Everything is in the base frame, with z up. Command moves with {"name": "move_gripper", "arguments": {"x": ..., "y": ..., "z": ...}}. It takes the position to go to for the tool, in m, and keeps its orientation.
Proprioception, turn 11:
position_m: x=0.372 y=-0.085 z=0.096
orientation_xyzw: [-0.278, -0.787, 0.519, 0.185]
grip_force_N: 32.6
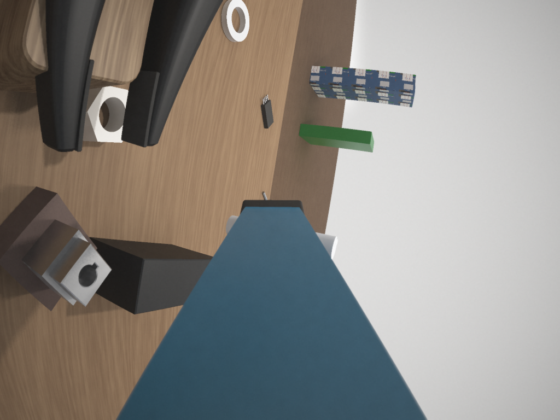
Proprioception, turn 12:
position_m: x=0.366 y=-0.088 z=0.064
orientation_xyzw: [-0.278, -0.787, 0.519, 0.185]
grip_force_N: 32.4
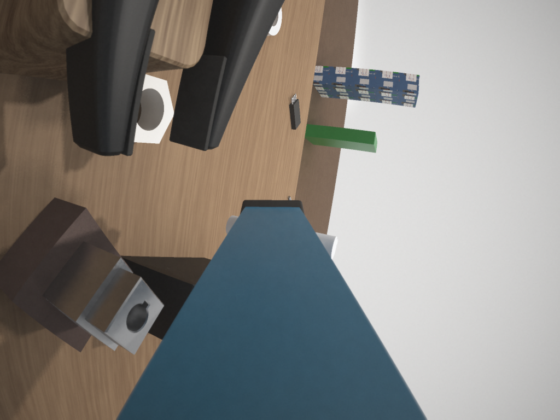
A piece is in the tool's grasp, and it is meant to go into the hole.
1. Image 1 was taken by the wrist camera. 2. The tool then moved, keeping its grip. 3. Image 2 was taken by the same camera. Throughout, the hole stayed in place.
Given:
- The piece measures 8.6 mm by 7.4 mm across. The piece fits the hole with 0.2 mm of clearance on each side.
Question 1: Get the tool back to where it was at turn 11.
{"name": "move_gripper", "arguments": {"x": 0.372, "y": -0.085, "z": 0.096}}
